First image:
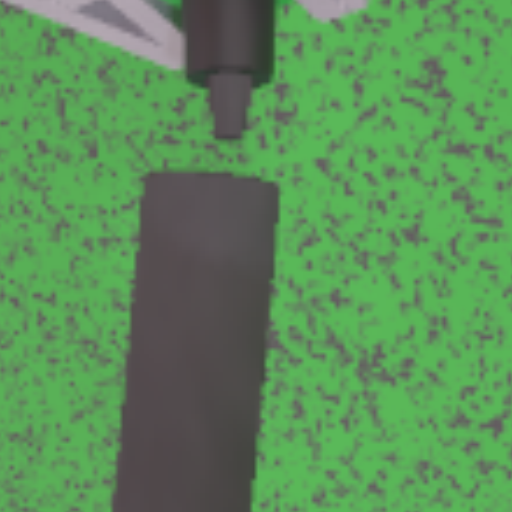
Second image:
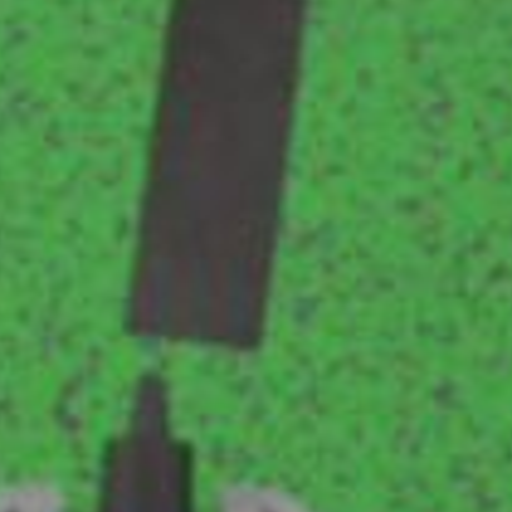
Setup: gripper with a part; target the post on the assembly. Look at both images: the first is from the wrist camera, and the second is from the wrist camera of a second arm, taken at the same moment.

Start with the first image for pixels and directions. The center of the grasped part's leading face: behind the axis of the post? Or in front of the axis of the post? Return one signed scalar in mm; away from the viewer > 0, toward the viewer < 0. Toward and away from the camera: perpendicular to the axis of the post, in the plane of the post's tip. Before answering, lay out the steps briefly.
The first image: leading end at (212, 180), post at (229, 139)
The second image: leading end at (191, 342), post at (151, 376)
Let g be the gap along the axis, d the offset away from the first image's camera, and s the offset to the right in the first image
s ≈ -1.4 mm
In the first image it looks 3.4 mm out along the axis: 0.97 g + 0.23 d = 3.4
In the second image it looks 3.1 mm across the axis (right is positive): 0.64 d - 0.77 s = 3.1
Solving: g = 2.8 mm, d = 3.2 mm
=> 3.2

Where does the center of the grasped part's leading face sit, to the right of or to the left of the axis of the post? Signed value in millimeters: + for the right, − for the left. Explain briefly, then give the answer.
Leading end at (212, 180), post at (229, 139)
Gap along the axis ≈ 2.8 mm
Pushed straight on, it lands at (212, 147)
Its miss has a component of 17.3 px to the left
Scale that way ≈ 12.16 px/mm
Offset = 17.3 / 12.16 = 1.4 mm
=> -1.4

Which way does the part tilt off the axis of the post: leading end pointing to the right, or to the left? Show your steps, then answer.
Leading end at (212, 180)
20 mm back along its center line: (190, 421)
If it were straight, that would be at (209, 422)
The difference has a component of 19.6 px to the left
At about 12.22 px/mm, that's 19.6 / 12.22 = 1.6 mm
Its rear end leans asin(1.6 / 20) = 5° that way, so its leading end points to the right
=> Right
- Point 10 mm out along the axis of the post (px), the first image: (229, 261)
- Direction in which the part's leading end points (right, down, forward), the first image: [0.09, -1.00, 0.03]
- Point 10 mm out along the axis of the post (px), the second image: (157, 250)
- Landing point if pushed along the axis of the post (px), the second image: (189, 377)
